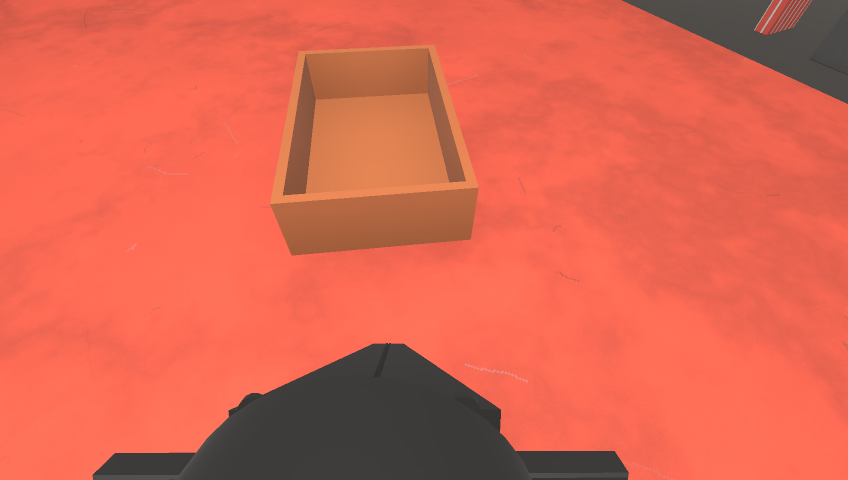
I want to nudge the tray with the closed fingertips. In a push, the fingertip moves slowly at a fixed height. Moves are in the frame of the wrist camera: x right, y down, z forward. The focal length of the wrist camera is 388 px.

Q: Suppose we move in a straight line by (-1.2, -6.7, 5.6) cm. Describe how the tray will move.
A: It slides along with almost no turn.

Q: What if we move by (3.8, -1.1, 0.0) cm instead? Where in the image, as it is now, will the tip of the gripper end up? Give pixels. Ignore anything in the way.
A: (509, 324)
